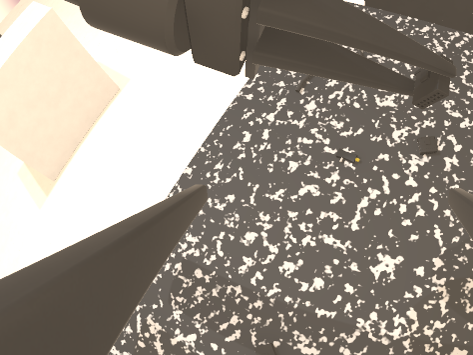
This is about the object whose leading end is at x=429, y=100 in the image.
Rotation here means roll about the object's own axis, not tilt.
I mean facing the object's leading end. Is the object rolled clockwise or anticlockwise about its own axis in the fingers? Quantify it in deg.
Clockwise, 11.2°

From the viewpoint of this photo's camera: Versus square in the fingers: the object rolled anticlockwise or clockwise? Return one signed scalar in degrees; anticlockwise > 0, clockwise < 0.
-11.2
